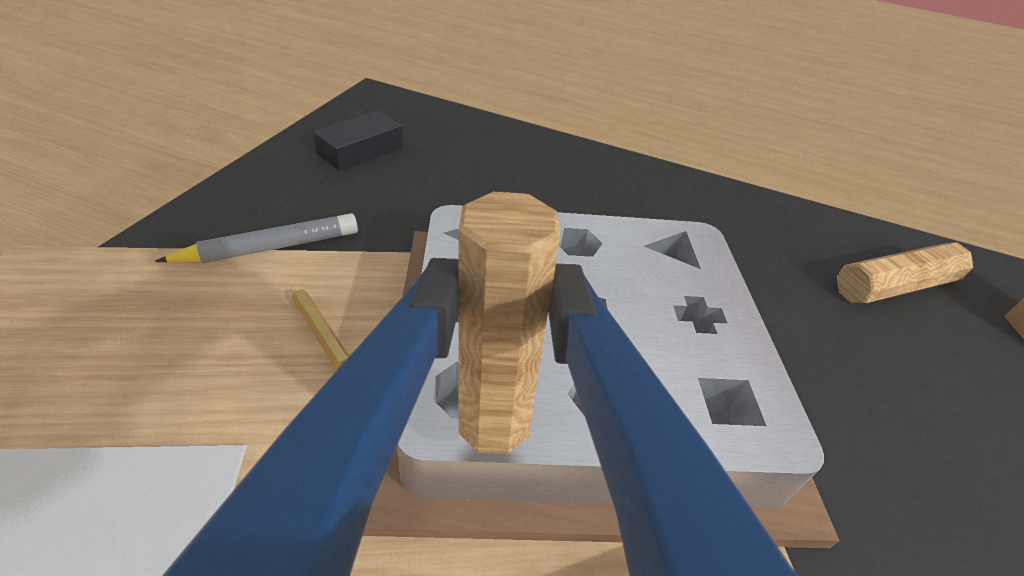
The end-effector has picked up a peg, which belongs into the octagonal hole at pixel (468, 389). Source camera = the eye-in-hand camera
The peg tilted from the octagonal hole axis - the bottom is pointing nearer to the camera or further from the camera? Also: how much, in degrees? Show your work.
If it were straight, the peg would be seen about 32° from end-on
It's seen about 34° from end-on
Its rear end leans 34 - 32 = 2° further from the camera, so its bottom points nearer to the camera
Final answer: 2° nearer
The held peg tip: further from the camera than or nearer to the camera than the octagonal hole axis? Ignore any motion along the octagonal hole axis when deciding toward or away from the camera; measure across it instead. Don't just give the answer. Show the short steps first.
Bottom at (494, 424), octagonal hole at (468, 389)
Gap along the axis ≈ 16.1 mm
Pushed straight in, it lands at (491, 447)
Its miss has a component of 55.5 px nearer to the camera
Scale that way ≈ 2.16 px/mm
Offset = 55.5 / 2.16 = 25.7 mm
Final answer: nearer
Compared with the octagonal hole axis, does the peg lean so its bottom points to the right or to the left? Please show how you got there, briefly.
Bottom at (494, 424)
50 mm back along its center line: (501, 330)
If it were straight, that would be at (505, 334)
The difference has a component of 4.5 px to the left
At about 3.31 px/mm, that's 4.5 / 3.31 = 1.4 mm
Its rear end leans asin(1.4 / 50) = 2° that way, so its bottom points to the right
Final answer: right
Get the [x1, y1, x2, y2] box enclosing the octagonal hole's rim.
[433, 361, 502, 419]
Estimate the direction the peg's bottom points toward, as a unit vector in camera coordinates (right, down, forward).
[-0.07, 0.74, 0.67]
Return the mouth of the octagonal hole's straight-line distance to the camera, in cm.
23.1 cm
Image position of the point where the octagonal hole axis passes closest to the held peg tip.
(469, 365)
